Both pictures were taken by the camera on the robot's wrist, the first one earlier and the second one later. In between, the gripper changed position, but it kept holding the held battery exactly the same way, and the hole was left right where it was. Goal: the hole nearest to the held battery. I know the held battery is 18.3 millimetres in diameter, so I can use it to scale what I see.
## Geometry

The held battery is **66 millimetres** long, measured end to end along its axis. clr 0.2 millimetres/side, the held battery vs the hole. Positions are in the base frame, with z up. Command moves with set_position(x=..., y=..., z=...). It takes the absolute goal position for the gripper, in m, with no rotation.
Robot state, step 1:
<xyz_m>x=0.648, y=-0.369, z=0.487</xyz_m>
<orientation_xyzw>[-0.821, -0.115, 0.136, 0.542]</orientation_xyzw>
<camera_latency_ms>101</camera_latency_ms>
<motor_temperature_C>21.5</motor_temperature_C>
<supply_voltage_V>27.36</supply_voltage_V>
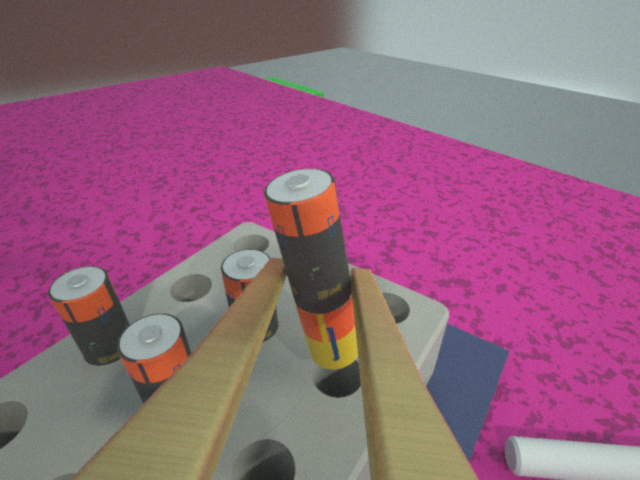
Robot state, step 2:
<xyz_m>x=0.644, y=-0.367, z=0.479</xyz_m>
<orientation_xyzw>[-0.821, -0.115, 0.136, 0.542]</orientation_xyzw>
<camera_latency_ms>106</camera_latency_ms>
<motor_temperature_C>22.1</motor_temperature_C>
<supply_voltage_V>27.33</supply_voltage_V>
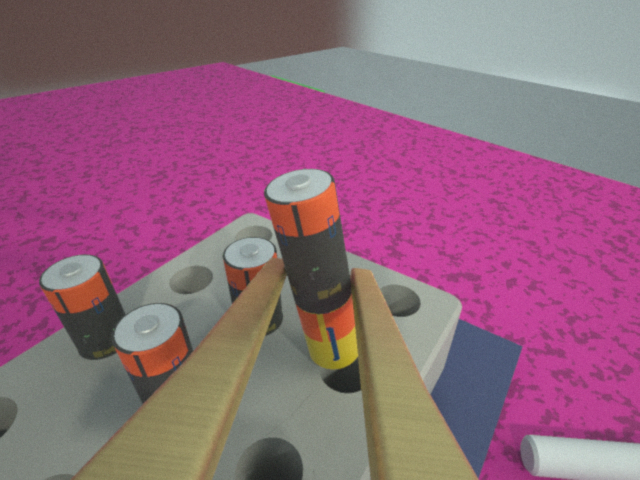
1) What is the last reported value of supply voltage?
27.33 V
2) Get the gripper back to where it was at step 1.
set_position(x=0.648, y=-0.369, z=0.487)
